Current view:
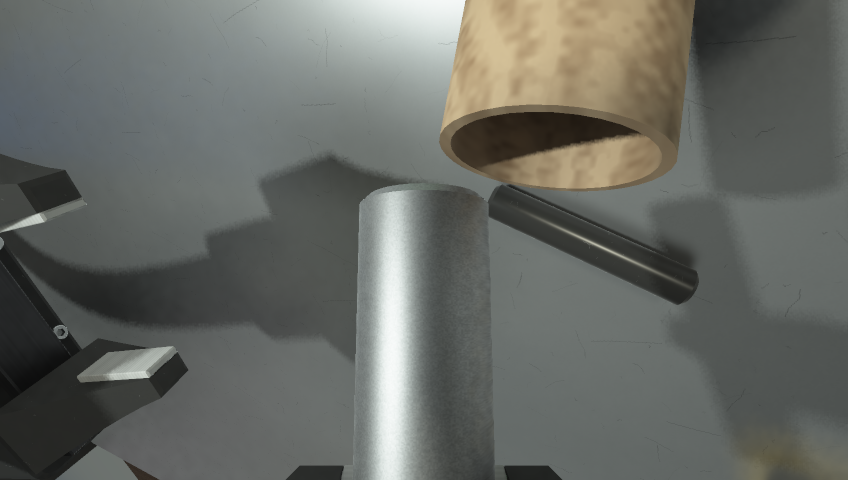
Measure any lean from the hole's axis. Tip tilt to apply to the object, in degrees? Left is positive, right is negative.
-11°

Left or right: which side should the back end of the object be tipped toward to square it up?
Left

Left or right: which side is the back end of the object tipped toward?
Right

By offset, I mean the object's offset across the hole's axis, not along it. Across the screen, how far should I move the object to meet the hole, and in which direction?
17 mm to the right

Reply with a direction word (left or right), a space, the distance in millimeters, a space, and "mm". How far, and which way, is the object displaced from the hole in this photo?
left 17 mm

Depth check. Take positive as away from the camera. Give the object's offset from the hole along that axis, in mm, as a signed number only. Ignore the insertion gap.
+14
